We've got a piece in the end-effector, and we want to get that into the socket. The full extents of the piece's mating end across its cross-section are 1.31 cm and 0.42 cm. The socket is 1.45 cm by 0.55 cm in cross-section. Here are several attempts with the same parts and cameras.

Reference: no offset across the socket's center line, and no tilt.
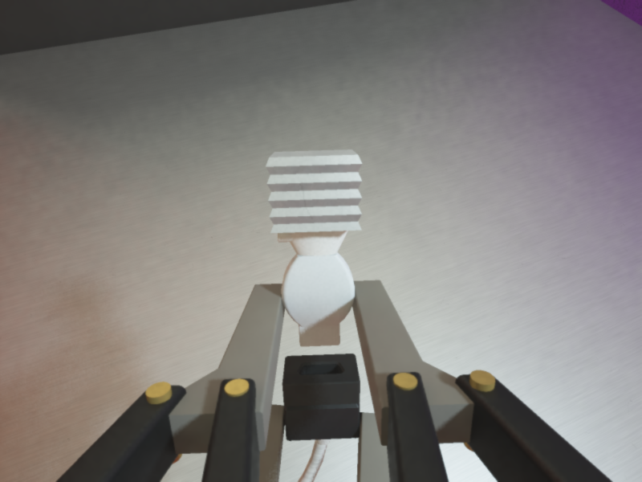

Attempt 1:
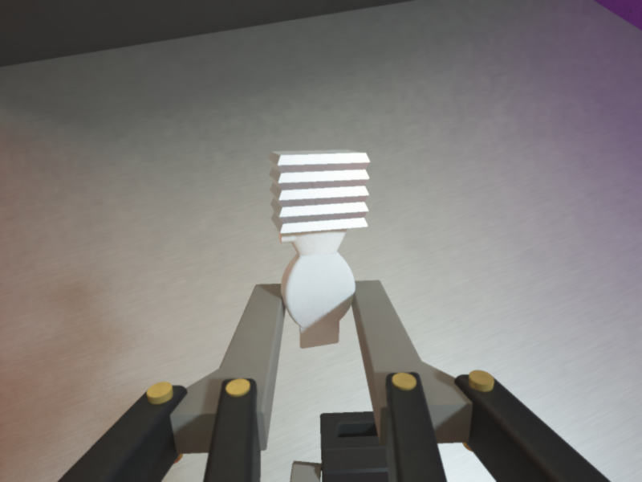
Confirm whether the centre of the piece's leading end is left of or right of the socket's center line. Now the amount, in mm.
12.5 mm left
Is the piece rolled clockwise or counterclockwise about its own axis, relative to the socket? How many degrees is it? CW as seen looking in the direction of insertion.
14.3° counterclockwise
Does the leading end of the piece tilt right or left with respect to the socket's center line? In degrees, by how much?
1.2° left
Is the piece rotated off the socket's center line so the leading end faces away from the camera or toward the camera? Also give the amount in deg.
1.3° toward
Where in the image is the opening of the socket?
(358, 428)
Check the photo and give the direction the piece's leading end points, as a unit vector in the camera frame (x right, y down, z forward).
[0.01, 0.96, 0.29]
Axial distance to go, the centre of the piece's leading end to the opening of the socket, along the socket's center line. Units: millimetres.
27.9 mm

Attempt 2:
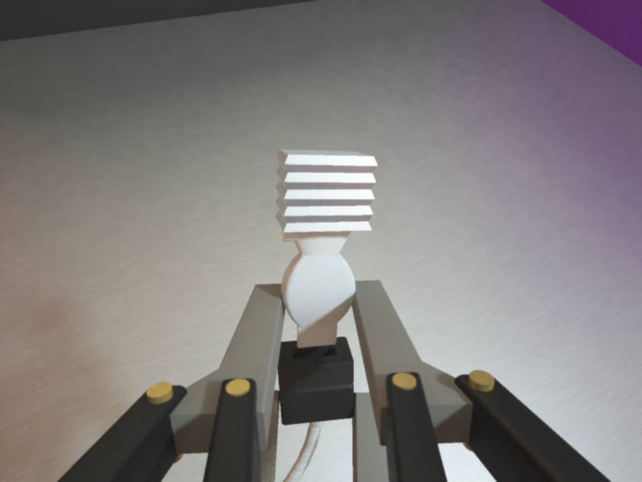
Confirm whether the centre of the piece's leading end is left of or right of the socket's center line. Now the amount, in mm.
0.7 mm right
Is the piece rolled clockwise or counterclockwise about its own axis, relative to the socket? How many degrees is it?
7.5° counterclockwise
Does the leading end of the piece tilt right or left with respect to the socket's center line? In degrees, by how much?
4.3° left
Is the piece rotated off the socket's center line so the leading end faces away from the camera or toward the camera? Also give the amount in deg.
0.4° toward
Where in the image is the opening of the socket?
(314, 351)
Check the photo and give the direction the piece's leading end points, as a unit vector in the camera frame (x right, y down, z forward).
[-0.05, 0.95, 0.30]
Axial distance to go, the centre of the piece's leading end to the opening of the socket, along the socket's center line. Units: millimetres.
5.5 mm

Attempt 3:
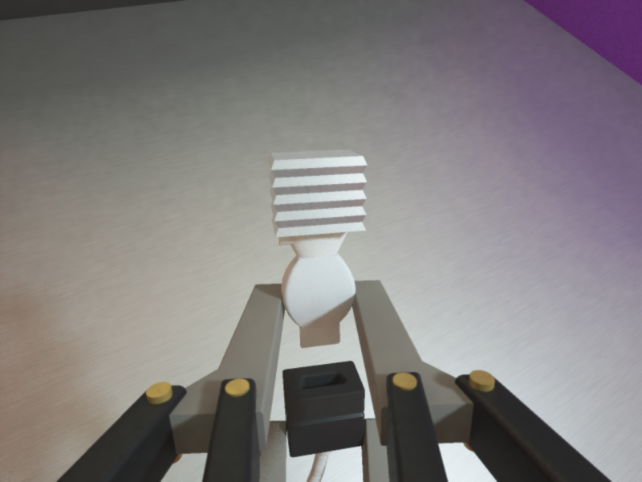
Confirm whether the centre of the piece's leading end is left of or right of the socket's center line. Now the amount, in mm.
0.5 mm left
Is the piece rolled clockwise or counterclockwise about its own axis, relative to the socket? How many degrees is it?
0.1° counterclockwise
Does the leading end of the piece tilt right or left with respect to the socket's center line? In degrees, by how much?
0.0°
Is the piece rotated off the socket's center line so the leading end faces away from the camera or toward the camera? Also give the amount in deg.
0.0°
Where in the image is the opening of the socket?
(322, 379)
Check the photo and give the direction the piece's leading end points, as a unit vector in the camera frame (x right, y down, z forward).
[0.02, 0.94, 0.34]
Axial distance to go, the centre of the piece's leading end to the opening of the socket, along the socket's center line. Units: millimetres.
10.6 mm

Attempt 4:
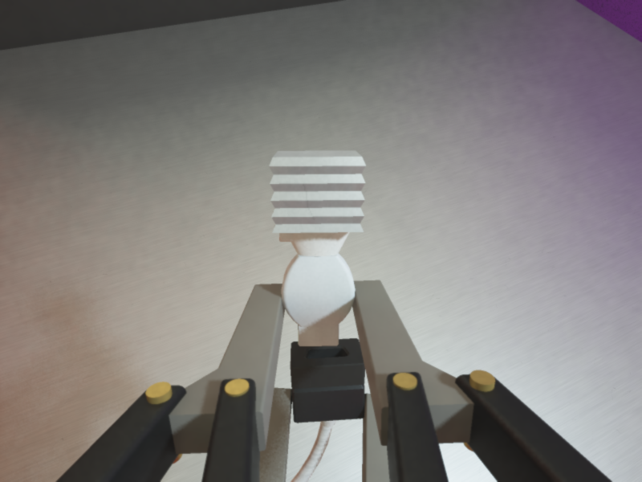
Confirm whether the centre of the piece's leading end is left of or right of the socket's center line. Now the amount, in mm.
2.5 mm left
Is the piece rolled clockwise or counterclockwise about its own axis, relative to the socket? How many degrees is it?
2.0° clockwise
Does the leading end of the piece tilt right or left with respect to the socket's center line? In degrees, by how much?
1.4° left
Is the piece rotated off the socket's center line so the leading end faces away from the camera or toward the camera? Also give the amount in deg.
0.6° away
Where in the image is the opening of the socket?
(326, 351)
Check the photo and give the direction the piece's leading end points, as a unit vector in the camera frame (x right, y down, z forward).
[0.00, 0.95, 0.32]
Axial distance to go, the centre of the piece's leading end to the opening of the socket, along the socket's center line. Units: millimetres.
7.4 mm

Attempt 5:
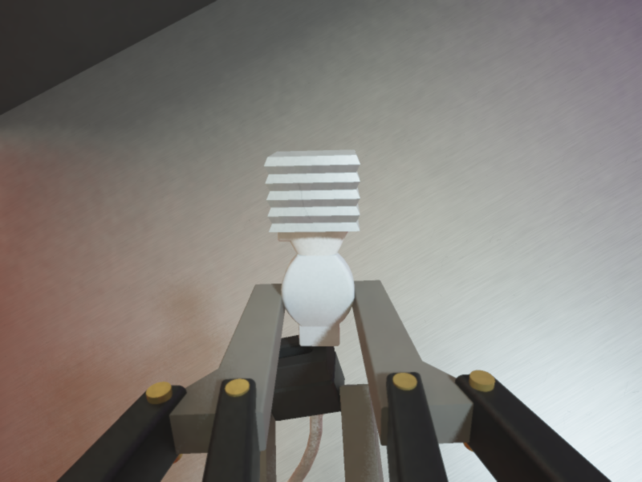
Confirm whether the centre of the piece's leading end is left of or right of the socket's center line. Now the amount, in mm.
9.5 mm right
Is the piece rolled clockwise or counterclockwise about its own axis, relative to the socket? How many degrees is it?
2.5° counterclockwise
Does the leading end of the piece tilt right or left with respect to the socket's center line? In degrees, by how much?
15.5° left
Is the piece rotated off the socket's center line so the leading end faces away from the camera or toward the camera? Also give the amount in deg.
1.4° toward
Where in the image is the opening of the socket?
(291, 349)
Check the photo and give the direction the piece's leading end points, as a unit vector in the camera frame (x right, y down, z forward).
[0.03, 0.95, 0.31]
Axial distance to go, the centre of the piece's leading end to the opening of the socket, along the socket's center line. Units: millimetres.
1.6 mm

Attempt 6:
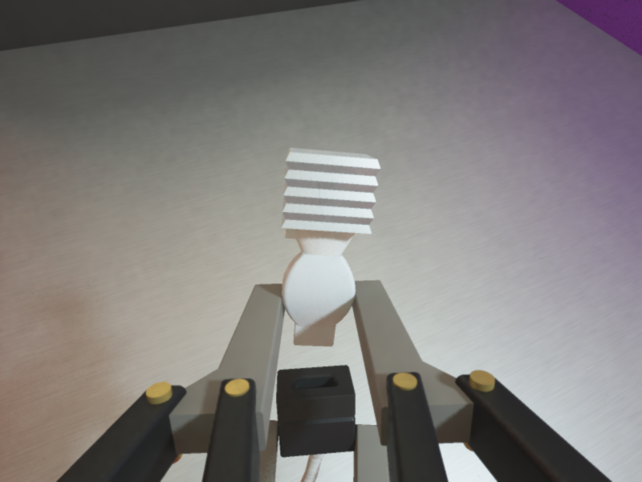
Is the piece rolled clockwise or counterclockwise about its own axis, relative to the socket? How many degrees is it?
0.1° counterclockwise
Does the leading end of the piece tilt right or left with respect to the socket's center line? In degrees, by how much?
6.8° left
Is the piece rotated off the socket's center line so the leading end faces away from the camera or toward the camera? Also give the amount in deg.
0.4° toward
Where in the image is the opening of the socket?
(314, 381)
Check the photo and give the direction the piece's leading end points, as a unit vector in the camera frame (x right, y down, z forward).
[-0.09, 0.95, 0.29]
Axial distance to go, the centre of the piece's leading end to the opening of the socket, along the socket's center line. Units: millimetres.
12.6 mm

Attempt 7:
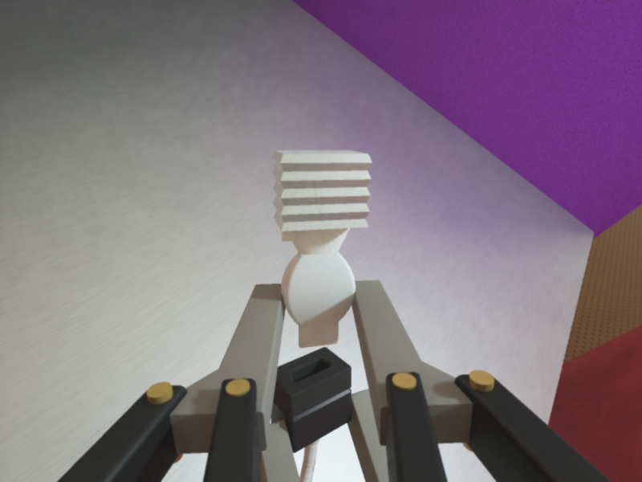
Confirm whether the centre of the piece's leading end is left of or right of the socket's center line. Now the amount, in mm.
3.1 mm right
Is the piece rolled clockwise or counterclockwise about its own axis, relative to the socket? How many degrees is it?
21.4° clockwise
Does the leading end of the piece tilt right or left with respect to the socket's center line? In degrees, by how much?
2.5° left
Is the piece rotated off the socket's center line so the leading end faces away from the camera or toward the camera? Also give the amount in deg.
1.6° toward
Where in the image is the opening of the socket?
(309, 368)
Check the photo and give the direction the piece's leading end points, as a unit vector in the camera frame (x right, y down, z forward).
[-0.01, 0.96, 0.28]
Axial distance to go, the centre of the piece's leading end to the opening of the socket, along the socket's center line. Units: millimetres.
10.9 mm
